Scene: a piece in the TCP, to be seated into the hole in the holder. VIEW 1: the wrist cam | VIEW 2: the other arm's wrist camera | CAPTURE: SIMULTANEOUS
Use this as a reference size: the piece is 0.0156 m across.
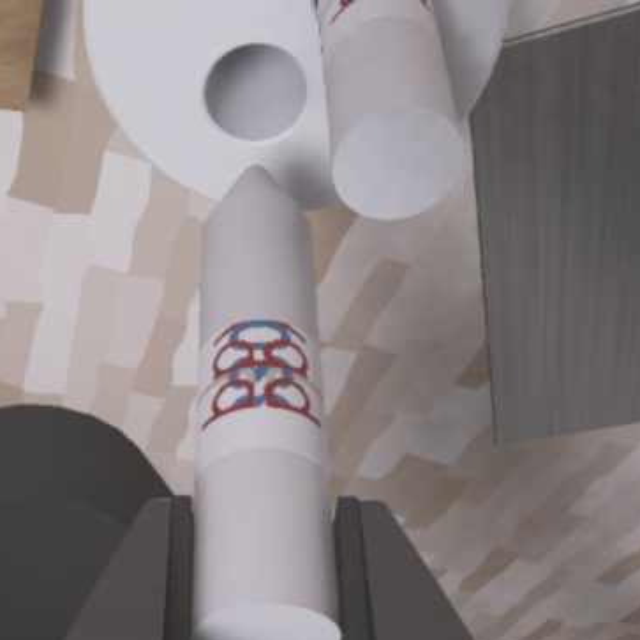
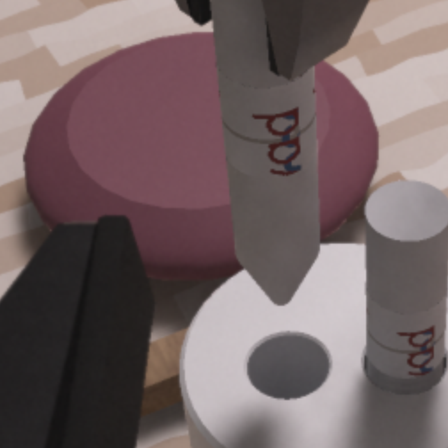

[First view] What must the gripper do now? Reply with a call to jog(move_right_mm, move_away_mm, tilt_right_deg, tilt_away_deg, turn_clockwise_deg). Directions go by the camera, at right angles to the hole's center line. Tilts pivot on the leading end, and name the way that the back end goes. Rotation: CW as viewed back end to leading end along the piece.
jog(0.3, -0.2, 0, 0, 0)
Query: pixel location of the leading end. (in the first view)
(255, 176)
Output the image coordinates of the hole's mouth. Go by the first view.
(255, 96)
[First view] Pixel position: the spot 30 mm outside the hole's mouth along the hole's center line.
(257, 217)
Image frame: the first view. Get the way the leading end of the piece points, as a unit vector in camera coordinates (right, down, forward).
[0.02, -0.84, 0.55]
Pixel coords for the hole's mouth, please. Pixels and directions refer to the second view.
(288, 364)
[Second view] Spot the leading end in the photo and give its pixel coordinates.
(281, 298)
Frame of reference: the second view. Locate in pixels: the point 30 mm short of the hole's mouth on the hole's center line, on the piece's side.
(280, 262)
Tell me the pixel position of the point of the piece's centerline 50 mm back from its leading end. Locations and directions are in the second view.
(267, 94)
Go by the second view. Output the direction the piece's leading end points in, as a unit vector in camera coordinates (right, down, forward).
[-0.01, 0.68, 0.73]
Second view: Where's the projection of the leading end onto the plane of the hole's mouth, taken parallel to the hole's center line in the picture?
(286, 364)
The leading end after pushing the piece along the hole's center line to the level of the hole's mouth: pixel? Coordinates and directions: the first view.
(254, 98)
